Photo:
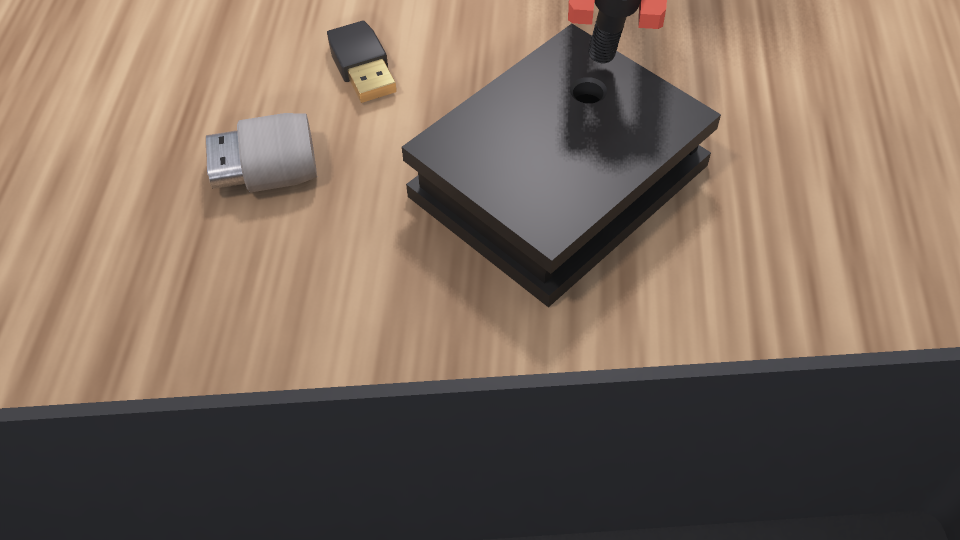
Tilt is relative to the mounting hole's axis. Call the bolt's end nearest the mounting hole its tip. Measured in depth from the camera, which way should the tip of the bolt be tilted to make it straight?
Toward the camera
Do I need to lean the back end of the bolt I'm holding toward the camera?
No.
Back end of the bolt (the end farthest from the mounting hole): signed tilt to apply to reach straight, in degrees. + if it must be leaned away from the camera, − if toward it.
8.8°
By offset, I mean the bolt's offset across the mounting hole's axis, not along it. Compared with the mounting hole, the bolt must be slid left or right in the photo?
Left
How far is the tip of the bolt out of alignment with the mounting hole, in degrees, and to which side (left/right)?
6.2 degrees, left
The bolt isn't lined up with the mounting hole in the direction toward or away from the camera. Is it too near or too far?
Too far
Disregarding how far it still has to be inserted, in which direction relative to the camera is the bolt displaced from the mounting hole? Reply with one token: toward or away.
away
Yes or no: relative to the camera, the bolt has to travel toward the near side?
Yes
